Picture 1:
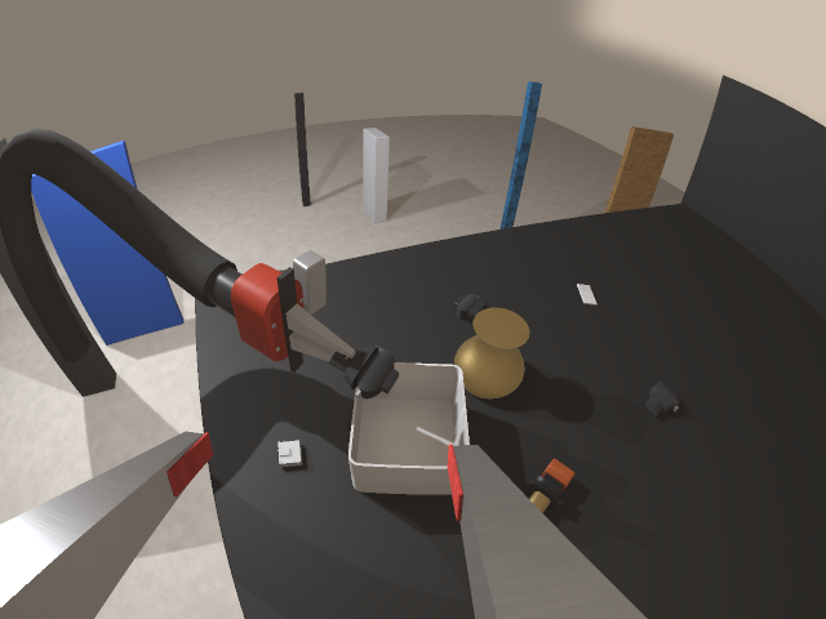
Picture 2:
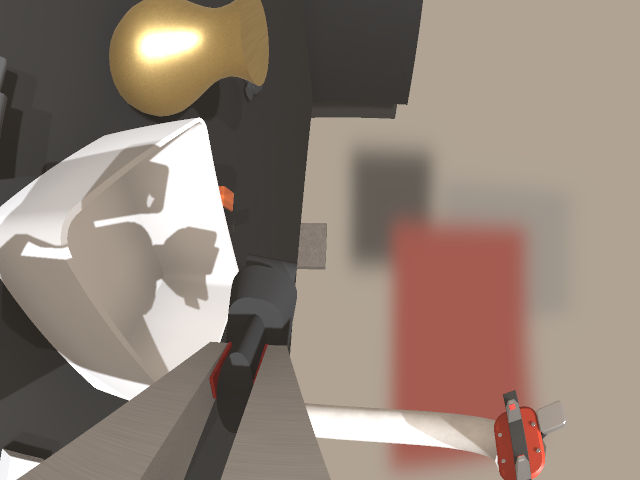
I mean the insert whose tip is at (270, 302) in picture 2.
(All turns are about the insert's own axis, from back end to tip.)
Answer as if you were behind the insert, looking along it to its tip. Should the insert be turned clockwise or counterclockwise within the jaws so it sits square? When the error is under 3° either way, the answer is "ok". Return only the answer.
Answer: Counterclockwise
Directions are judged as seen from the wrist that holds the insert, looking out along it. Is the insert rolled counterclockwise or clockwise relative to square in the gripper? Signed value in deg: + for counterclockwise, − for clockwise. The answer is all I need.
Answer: -11
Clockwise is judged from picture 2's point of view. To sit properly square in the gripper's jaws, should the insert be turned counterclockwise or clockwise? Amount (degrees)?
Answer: Counterclockwise, 11°
